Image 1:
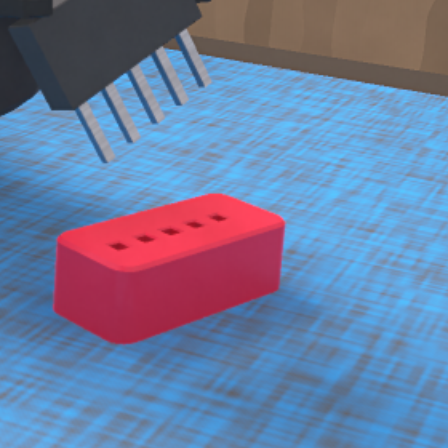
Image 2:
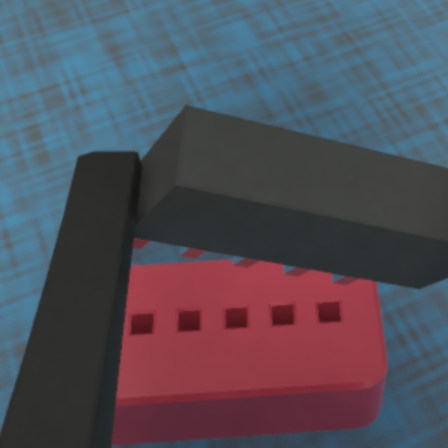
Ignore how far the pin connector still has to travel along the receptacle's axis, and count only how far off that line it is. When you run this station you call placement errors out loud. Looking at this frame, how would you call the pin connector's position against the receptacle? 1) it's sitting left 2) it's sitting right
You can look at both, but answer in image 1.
1

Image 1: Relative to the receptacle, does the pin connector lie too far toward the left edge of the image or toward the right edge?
It lies too far toward the left edge.

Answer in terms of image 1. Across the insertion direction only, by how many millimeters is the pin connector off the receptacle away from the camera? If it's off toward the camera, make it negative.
+1.3 mm

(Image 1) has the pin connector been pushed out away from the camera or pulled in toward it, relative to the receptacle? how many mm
pushed out away from the camera, 1.3 mm

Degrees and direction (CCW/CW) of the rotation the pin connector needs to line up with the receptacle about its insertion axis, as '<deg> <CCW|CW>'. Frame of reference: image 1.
3.8 CCW

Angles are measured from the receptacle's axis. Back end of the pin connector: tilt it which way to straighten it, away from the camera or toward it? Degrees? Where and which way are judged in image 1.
Away from the camera, 5.7°

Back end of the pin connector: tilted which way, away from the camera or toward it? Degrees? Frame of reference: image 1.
Toward the camera, 5.7°

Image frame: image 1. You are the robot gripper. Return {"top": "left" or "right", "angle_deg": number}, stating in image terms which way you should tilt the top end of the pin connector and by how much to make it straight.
{"top": "right", "angle_deg": 29.2}

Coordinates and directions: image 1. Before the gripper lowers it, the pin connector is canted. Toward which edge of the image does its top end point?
Left

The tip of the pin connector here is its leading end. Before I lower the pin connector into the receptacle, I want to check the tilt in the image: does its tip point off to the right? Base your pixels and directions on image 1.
Yes
